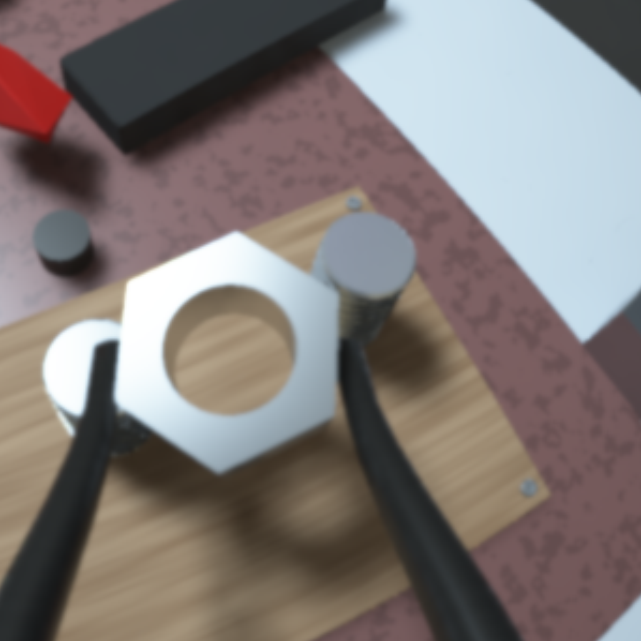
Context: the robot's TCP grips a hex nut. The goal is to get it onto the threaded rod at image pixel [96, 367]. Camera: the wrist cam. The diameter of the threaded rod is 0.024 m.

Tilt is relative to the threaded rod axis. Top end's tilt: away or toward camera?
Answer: toward
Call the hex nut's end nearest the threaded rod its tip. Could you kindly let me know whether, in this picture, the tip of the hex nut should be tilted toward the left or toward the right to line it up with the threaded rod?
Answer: The tip should be tilted toward the left.
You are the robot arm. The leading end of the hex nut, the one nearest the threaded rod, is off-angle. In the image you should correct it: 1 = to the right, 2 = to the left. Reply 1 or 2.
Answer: 2
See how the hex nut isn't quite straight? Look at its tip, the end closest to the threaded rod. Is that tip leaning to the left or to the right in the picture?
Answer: Right
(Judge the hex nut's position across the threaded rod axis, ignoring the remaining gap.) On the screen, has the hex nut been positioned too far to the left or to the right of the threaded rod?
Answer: It has been positioned too far to the right.
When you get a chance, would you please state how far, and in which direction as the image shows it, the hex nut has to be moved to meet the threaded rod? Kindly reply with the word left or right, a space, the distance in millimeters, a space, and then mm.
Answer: left 28.4 mm
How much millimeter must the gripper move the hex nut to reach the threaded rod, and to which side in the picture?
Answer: 28.4 mm to the left
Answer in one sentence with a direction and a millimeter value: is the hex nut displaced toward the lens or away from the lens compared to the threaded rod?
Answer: It is displaced 4.3 mm toward the lens.
